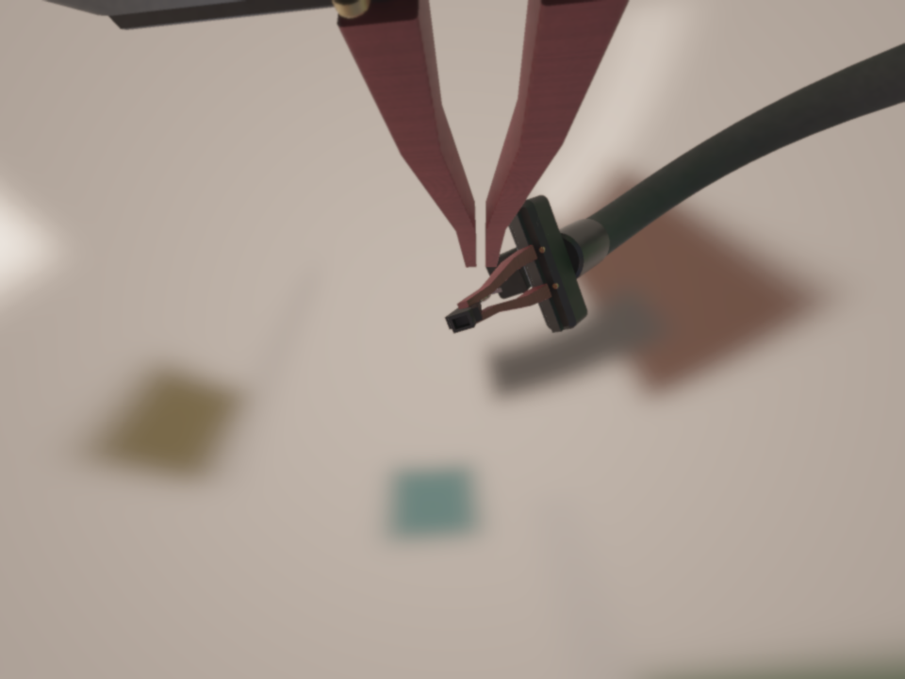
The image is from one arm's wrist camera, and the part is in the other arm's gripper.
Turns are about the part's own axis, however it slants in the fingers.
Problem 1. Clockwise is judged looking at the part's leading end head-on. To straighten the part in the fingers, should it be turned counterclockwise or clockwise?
Counterclockwise
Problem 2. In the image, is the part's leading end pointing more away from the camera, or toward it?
Toward
